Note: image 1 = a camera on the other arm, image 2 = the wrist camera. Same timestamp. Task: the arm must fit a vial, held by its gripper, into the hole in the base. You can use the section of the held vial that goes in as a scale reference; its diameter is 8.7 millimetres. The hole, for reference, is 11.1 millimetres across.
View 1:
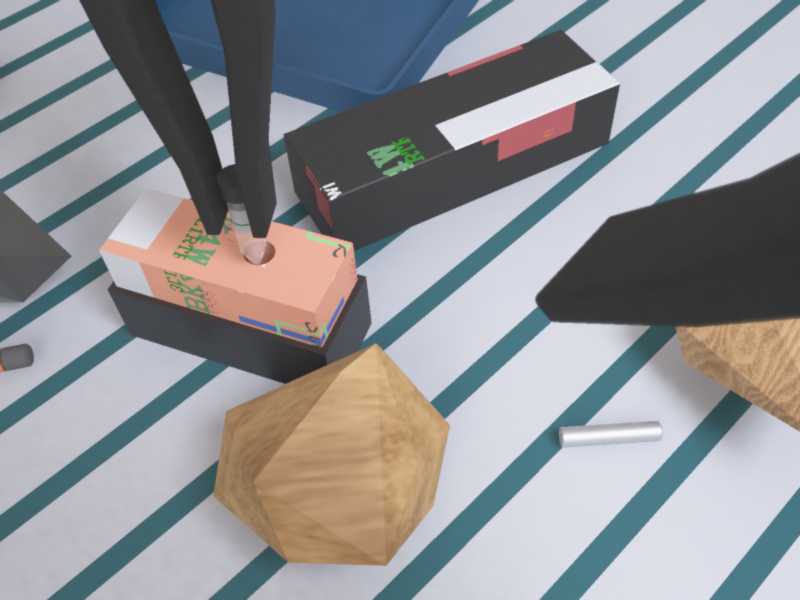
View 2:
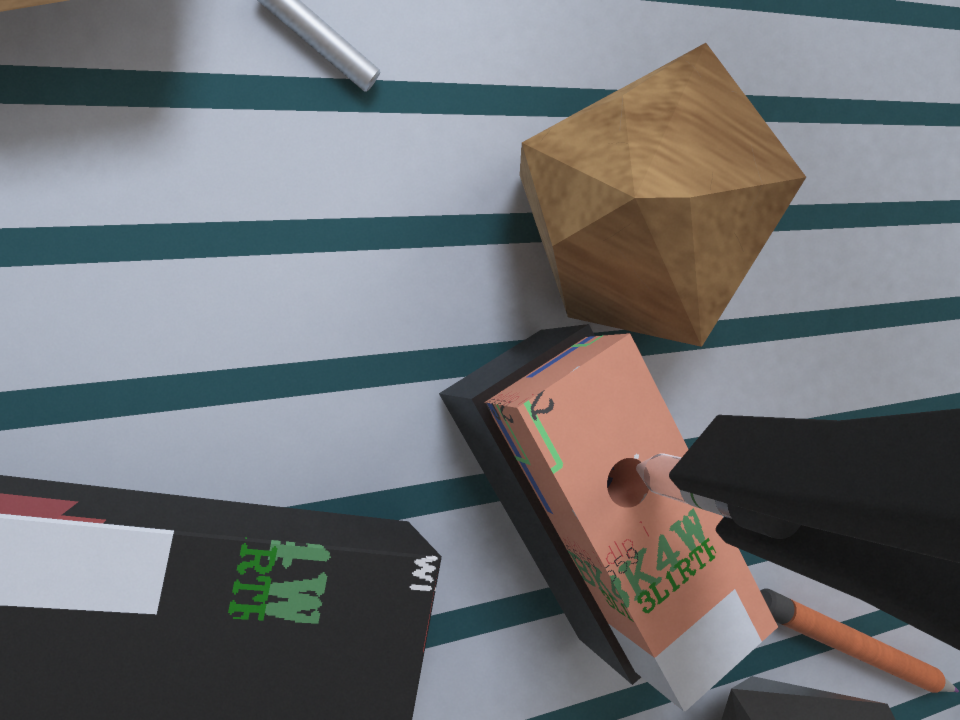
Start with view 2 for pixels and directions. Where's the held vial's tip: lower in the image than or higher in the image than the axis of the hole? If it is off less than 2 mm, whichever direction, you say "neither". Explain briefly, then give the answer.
Tip at (640, 468), hole at (628, 482)
Gap along the axis ≈ 0.1 mm
Pushed straight in, it lands at (639, 468)
Its miss has a component of 17.3 px toward the top of the picture
Scale that way ≈ 4.51 px/mm
Offset = 17.3 / 4.51 = 3.8 mm
=> higher
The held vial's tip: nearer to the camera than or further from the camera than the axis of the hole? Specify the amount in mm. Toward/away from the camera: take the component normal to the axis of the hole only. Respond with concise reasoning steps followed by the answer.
View 2: tip at (640, 468), hole at (628, 482)
View 1: tip at (257, 262), hole at (259, 252)
Let g be the gap along the axis, d the offset away from view 2's camera, and s the offset downward in view 2
s ≈ -3.8 mm
In view 2 it looks 1.5 mm out along the axis: 0.56 g + 0.83 d + 0.02 s = 1.5
In view 1 it looks -2.8 mm out along the axis: 0.67 g - 0.06 d + 0.74 s = -2.8
Solving: g = 0.2 mm, d = 1.8 mm
=> further, 1.8 mm
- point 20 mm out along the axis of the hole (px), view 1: (248, 212)
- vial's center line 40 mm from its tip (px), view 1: (234, 177)
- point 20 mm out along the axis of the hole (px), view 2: (686, 501)
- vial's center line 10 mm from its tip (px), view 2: (667, 475)
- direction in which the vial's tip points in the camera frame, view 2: [-0.32, 0.00, 0.95]
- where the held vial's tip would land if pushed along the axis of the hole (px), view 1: (257, 262)
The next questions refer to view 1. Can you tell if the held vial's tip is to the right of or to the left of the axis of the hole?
left
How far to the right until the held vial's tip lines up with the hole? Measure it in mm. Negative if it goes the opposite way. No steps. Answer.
1.5
